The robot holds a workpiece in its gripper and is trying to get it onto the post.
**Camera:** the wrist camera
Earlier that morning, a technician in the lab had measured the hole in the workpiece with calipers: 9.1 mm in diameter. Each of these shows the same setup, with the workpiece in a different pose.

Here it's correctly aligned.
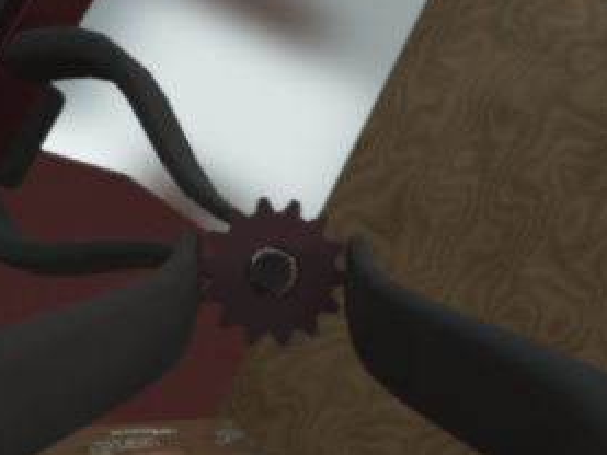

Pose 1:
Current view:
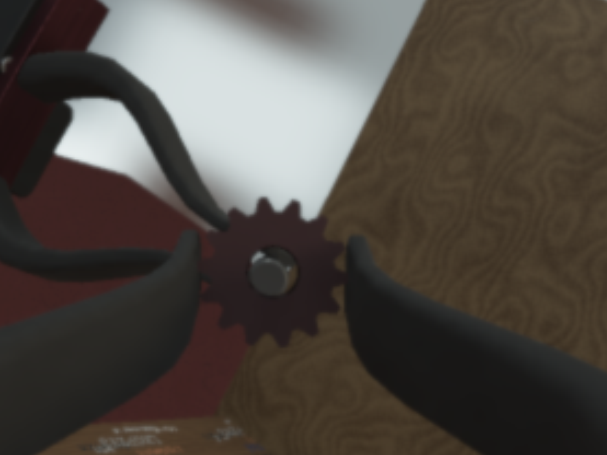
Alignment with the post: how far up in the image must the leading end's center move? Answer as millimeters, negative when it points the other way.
-1.8

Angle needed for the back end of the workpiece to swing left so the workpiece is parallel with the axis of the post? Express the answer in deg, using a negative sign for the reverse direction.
0

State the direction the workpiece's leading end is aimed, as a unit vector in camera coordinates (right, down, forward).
[-0.04, 0.19, 0.98]

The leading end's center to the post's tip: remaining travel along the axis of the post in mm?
Unclear when looking along the axis: roughly 11 to 30 mm. A look from the side would help.

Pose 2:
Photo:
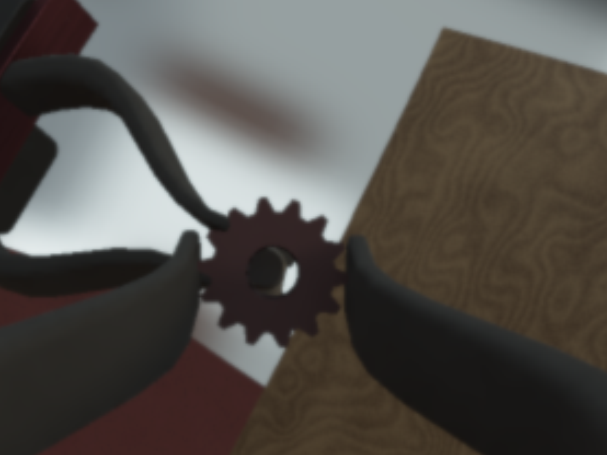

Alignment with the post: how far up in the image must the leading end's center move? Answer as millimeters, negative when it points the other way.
1.3

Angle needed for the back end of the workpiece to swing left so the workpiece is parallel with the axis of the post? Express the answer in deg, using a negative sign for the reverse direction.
-1

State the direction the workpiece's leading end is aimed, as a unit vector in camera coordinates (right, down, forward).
[-0.04, 0.19, 0.98]

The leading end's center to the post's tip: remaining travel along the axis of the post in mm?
Unclear when looking along the axis: roughly 0 to 11 mm. A look from the side would help.
